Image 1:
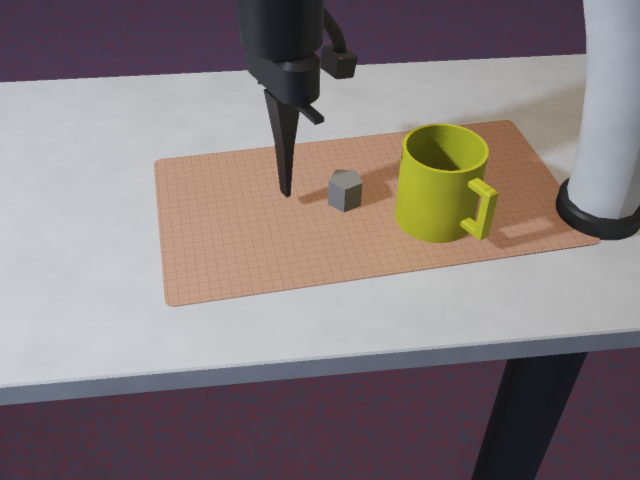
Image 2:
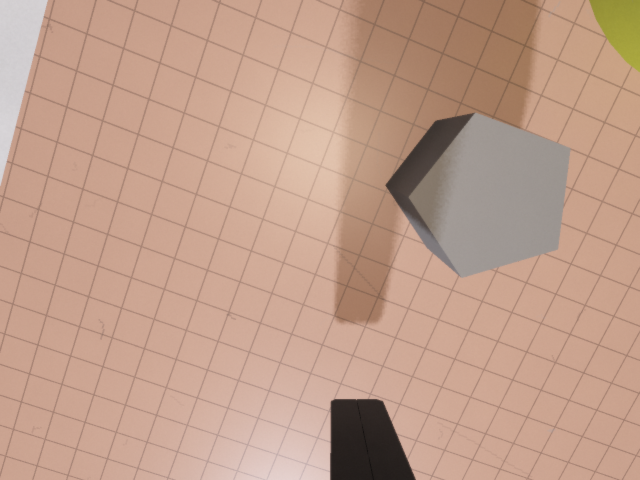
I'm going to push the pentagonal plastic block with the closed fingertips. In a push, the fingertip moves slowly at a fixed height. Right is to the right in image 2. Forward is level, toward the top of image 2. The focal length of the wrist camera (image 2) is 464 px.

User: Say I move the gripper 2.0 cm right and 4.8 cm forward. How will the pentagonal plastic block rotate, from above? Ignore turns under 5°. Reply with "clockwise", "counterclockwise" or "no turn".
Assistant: no turn

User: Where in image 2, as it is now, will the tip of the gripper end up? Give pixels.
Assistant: [436, 231]
